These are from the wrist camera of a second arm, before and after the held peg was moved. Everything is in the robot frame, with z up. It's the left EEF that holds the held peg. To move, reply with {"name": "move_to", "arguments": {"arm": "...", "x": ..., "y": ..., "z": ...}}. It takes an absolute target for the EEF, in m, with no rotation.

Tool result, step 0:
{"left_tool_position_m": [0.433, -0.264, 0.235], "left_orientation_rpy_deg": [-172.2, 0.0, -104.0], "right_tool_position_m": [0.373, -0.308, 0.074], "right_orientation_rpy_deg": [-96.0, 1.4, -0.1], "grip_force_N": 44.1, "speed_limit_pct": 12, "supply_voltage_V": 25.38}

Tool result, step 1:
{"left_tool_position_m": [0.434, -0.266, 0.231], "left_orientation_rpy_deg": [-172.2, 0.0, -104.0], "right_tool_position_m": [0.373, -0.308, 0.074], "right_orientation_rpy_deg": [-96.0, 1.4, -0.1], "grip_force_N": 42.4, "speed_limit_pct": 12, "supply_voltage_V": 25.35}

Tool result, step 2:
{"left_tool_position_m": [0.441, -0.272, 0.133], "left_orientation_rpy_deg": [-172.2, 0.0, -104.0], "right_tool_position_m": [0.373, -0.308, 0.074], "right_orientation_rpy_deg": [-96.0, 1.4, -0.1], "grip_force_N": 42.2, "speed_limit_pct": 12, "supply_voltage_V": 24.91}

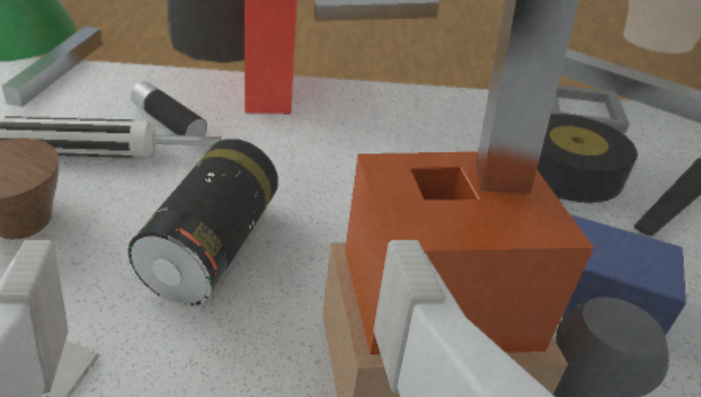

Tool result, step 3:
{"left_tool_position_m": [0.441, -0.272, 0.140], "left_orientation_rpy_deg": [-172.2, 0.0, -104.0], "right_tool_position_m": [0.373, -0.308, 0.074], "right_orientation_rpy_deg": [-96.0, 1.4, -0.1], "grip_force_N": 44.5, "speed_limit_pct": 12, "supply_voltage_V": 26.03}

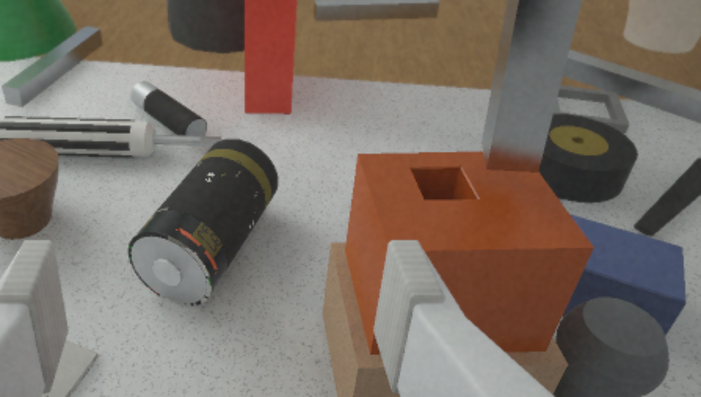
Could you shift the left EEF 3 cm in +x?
{"name": "move_to", "arguments": {"arm": "left", "x": 0.471, "y": -0.272, "z": 0.140}}
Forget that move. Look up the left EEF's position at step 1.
[0.434, -0.266, 0.231]
